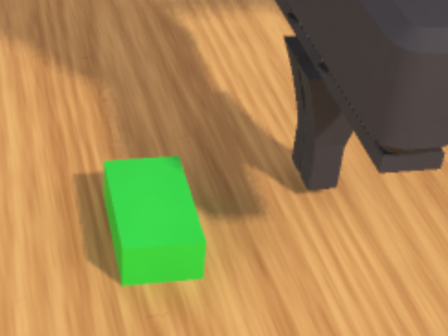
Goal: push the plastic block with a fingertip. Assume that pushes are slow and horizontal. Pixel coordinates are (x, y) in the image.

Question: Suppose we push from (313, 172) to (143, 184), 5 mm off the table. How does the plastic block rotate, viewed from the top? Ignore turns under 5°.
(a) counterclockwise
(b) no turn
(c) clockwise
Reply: a
